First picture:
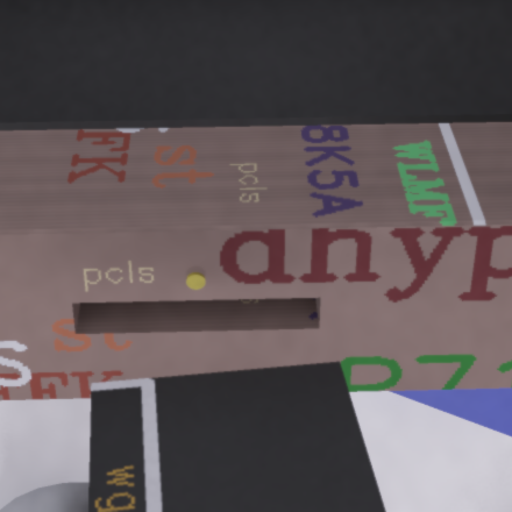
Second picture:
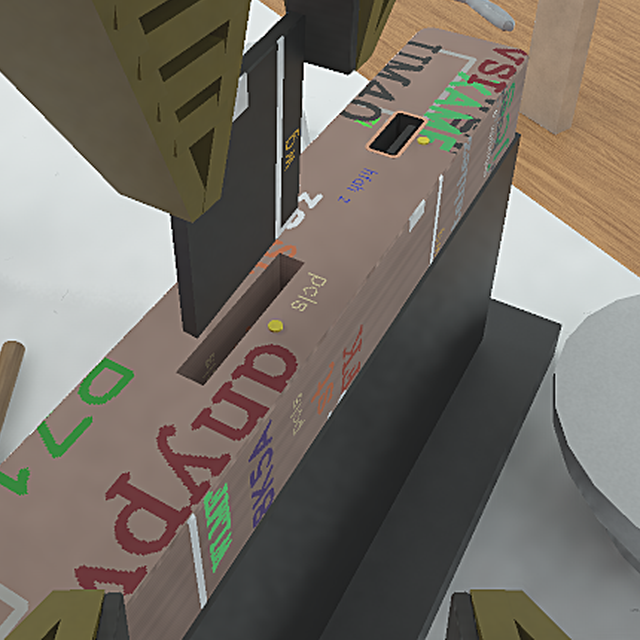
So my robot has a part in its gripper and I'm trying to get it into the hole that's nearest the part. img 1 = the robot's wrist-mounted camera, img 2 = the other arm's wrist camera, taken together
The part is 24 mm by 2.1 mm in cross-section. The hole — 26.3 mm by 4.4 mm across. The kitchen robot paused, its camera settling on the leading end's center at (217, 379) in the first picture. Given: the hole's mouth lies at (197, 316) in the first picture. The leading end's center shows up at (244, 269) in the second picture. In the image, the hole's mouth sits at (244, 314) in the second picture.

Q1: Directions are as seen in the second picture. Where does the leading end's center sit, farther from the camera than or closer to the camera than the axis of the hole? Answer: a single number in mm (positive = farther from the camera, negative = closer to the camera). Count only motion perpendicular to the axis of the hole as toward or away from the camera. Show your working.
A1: The second picture: leading end at (244, 269), hole at (244, 314)
The first picture: leading end at (217, 379), hole at (197, 316)
Let g be the gap along the axis, d the offset away from the second picture's camera, and s the offset to the right in the second picture
s ≈ 0.3 mm
In the second picture it looks 5.7 mm out along the axis: 0.69 g + 0.72 d = 5.7
In the first picture it looks 2.0 mm across the axis (right is positive): -0.8 d - 0.61 s = 2.0
Solving: g = 11.1 mm, d = -2.7 mm
Final answer: -2.7
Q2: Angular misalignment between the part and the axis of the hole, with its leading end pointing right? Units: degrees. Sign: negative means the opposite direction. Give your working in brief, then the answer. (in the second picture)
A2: Leading end at (244, 269)
30 mm back along its center line: (239, 84)
If it were straight, that would be at (232, 64)
The difference has a component of 5.6 px right
At about 9.54 px/mm, that's 5.6 / 9.54 = 0.6 mm
Its back end leans asin(0.6 / 30) = 1° that way, so its leading end points left
Final answer: -1
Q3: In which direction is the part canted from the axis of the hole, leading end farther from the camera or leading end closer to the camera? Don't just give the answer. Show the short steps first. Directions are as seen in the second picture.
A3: Leading end at (244, 269)
30 mm back along its center line: (239, 84)
If it were straight, that would be at (232, 64)
The difference has a component of 18.6 px closer to the camera
At about 4.92 px/mm, that's 18.6 / 4.92 = 3.8 mm
Its back end leans asin(3.8 / 30) = 7° that way, so its leading end points farther from the camera
Final answer: Farther
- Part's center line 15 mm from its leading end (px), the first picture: (233, 498)
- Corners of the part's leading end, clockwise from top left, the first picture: (91, 381), (339, 359), (338, 377), (92, 399)
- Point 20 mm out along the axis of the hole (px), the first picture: (194, 467)
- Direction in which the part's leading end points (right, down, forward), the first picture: [-0.12, -0.41, 0.90]
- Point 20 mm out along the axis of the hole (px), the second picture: (237, 201)
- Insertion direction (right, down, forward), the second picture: [0.01, 0.78, 0.62]
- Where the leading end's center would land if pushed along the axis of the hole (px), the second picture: (247, 328)
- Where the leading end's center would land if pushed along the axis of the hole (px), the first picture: (216, 302)
